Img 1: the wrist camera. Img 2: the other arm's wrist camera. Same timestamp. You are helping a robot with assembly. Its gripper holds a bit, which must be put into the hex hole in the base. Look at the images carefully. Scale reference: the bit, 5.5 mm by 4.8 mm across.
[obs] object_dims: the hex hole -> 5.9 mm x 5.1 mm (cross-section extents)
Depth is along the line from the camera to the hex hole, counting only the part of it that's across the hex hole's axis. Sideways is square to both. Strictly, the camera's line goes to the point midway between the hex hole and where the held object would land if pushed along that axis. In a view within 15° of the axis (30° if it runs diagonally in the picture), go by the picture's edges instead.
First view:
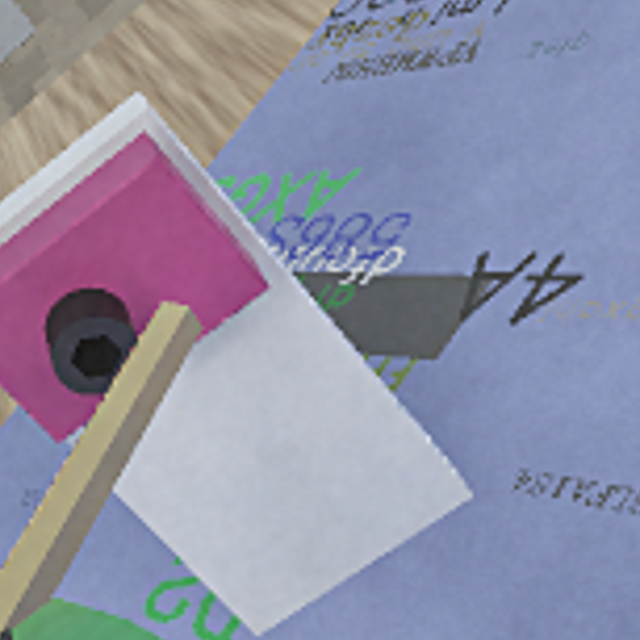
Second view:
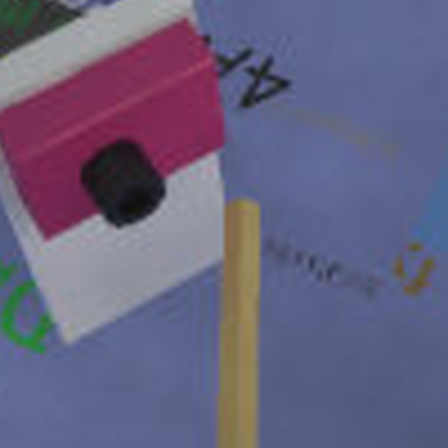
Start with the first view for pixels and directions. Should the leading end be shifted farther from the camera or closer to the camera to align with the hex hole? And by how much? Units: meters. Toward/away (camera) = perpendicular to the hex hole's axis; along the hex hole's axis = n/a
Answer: farther, 0.0071 m
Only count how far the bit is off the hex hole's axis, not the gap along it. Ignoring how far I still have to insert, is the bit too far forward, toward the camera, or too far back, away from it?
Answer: It's too far forward.
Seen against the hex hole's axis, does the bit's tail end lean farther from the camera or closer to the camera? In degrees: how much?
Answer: farther, 4°
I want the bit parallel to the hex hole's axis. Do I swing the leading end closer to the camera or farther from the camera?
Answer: farther
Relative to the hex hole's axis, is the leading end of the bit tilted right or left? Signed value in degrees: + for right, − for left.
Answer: 32
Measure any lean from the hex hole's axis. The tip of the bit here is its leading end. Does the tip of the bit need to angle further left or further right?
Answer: Further left
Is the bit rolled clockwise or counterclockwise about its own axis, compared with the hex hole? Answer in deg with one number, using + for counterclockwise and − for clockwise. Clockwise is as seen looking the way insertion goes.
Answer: -5
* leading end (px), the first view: (178, 320)
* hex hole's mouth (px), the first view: (96, 357)
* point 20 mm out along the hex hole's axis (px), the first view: (121, 450)
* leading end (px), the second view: (243, 208)
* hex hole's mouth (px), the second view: (135, 202)
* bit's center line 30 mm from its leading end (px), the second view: (238, 396)
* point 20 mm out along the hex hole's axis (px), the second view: (206, 309)
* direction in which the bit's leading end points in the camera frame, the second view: [-0.05, -0.76, 0.65]
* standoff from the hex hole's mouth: 0.0110 m
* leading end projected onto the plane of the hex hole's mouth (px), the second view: (203, 152)
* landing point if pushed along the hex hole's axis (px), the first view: (160, 275)
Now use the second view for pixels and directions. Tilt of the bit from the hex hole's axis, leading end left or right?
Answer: right
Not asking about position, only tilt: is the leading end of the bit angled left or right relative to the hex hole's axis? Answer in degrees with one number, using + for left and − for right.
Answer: -29
